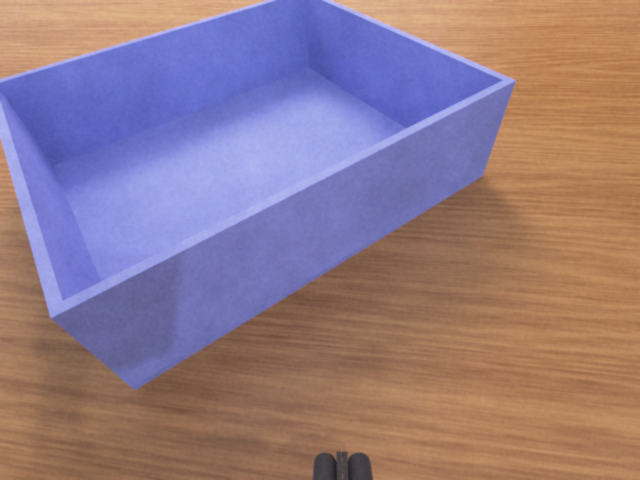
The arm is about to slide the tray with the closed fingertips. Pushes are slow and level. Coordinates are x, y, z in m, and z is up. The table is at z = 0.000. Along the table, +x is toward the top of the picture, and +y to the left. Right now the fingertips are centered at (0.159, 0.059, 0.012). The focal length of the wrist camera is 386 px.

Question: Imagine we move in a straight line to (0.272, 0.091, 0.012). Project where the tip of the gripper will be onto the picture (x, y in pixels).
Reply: (271, 211)

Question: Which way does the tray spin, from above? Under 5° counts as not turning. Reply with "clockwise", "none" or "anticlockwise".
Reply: none
